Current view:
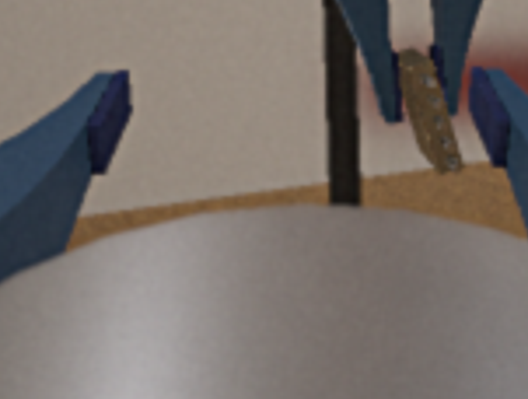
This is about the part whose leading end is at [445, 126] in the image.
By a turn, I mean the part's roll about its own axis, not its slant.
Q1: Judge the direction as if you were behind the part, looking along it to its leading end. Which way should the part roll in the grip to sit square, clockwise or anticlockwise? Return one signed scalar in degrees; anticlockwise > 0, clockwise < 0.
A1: 13

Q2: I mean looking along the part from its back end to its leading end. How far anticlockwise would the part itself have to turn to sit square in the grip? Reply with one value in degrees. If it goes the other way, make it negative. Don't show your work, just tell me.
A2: 13

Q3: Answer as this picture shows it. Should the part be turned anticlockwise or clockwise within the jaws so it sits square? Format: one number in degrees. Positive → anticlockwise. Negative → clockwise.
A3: -13
